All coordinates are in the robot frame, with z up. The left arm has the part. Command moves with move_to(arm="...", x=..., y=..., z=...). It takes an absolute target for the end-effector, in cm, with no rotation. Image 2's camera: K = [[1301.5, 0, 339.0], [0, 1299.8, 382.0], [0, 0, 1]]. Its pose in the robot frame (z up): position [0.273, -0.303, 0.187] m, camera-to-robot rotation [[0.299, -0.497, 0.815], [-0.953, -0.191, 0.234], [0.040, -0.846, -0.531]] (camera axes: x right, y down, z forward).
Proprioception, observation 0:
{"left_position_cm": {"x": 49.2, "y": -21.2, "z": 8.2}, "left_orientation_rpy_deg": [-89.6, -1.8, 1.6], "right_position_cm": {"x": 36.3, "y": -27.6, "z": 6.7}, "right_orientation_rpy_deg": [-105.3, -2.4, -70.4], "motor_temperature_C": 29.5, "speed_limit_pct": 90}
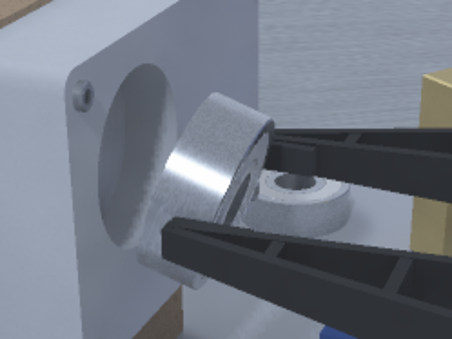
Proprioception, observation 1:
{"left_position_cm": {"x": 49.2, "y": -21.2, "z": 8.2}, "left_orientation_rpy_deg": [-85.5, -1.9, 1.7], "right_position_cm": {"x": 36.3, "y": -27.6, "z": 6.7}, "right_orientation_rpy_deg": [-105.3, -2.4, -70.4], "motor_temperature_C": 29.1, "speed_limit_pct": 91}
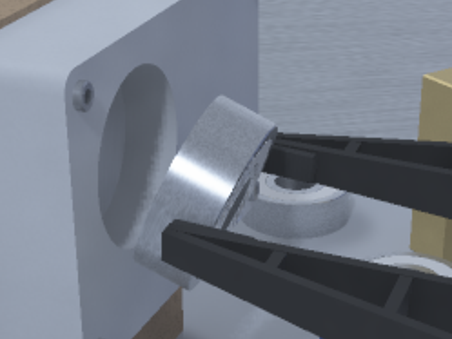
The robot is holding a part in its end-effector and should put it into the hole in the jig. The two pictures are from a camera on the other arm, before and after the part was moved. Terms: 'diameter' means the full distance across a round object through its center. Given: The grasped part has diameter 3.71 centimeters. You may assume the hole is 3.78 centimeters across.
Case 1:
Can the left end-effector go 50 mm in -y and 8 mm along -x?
move_to(arm="left", x=48.4, y=-26.2, z=8.2)
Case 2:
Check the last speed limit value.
91%
